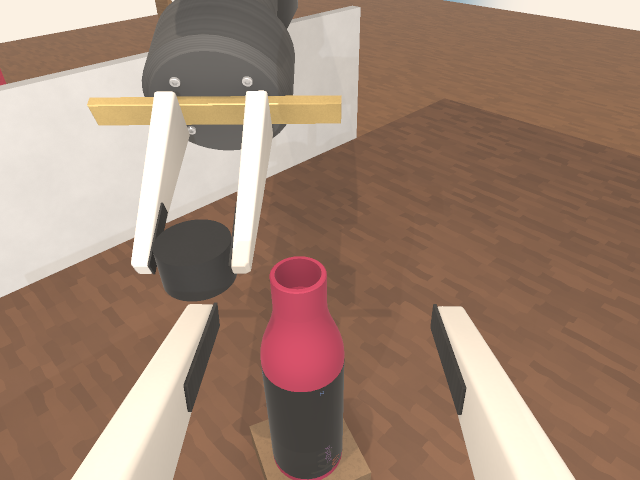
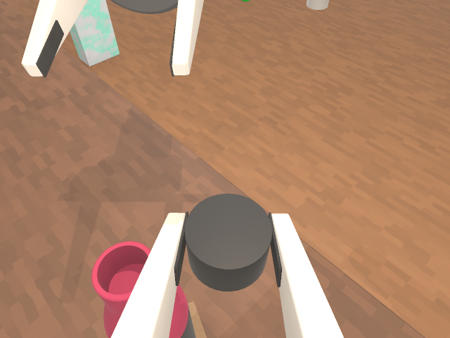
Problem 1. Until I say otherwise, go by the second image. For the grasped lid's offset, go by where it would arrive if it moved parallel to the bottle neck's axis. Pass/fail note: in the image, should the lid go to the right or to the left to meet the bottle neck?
To the left
